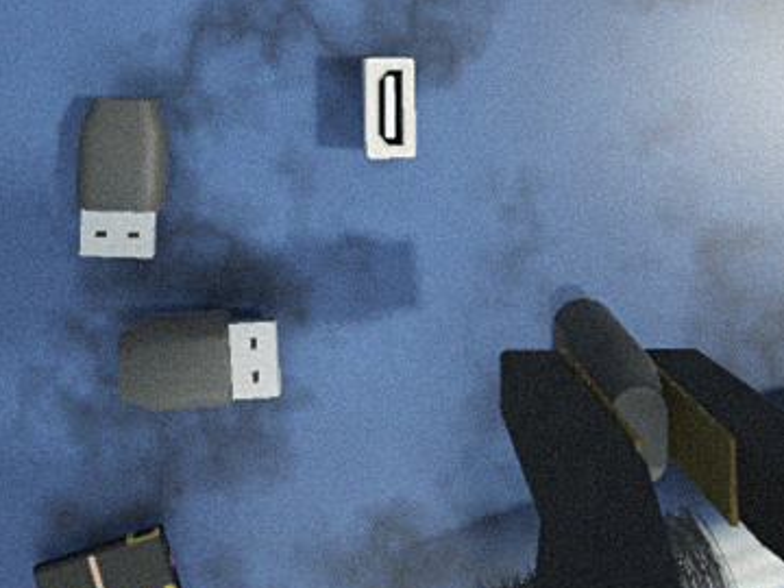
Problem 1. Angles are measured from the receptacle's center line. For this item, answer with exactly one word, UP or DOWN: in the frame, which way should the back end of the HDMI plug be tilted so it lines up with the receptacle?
UP

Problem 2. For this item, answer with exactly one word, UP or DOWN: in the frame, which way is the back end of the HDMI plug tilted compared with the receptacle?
DOWN

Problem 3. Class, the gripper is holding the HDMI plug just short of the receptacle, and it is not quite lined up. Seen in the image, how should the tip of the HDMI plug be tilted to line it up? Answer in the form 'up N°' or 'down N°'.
down 4.9°

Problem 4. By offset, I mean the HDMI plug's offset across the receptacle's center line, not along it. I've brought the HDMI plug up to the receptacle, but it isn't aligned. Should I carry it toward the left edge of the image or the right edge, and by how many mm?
The left edge, 26.8 mm

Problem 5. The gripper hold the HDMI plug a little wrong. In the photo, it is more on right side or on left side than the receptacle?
Right side

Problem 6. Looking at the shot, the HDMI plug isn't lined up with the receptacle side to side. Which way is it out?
Right

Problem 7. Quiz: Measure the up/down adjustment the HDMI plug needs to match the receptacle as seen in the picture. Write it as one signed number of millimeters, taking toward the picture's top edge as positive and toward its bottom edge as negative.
+34.5 mm

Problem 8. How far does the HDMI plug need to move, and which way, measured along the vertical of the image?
34.5 mm toward the top

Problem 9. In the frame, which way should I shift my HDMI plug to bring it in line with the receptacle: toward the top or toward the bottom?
top
